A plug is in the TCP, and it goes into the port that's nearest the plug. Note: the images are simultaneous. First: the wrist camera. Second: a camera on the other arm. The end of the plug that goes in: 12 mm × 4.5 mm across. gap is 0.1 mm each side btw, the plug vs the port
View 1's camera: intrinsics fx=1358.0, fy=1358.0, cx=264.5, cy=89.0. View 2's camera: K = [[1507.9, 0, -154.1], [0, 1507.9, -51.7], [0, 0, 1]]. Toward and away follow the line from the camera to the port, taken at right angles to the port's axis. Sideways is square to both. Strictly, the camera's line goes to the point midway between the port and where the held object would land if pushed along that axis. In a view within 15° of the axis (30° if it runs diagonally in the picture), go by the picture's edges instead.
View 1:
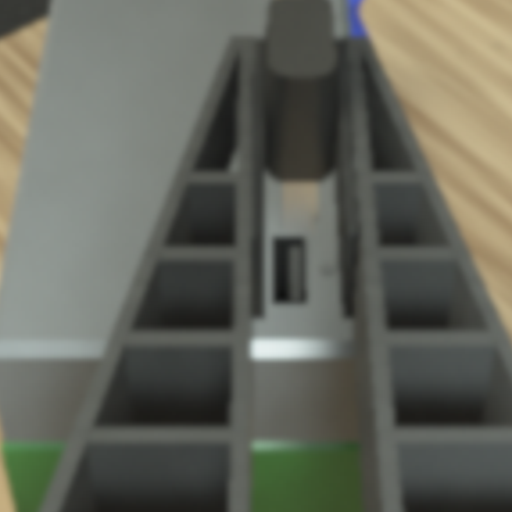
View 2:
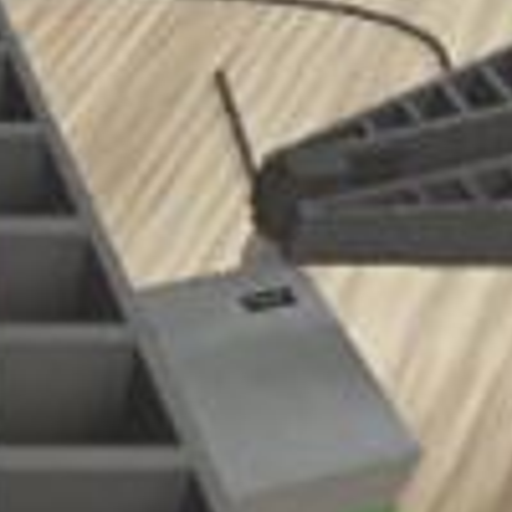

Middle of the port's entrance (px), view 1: [289, 269]
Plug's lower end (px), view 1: [297, 196]
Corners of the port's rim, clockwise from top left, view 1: [271, 236], [305, 236], [307, 304], [272, 304]
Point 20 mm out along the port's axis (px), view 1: [291, 166]
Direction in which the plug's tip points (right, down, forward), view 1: [0.00, 0.66, 0.75]
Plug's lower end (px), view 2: [265, 265]
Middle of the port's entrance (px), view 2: [268, 300]
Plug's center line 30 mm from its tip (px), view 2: [315, 165]
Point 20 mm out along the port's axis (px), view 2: [290, 239]
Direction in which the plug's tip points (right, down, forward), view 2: [-0.16, 0.79, 0.59]
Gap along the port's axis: 11.4 mm
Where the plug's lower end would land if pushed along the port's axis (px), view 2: [253, 299]
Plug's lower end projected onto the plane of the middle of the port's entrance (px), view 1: [296, 253]
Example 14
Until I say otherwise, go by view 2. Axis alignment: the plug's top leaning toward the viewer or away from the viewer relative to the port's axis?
Away
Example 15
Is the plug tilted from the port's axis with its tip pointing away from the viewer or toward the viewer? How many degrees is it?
Toward, 4 deg
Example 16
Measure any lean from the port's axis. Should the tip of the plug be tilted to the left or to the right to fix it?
The tip should be tilted to the right.
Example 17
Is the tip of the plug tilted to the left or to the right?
The tip is tilted to the left.
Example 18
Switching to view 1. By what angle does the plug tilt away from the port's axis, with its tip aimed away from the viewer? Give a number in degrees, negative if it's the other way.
+7
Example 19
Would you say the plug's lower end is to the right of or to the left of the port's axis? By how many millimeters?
Right, 0.9 mm
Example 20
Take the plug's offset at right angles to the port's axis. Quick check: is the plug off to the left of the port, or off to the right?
It's off to the right.
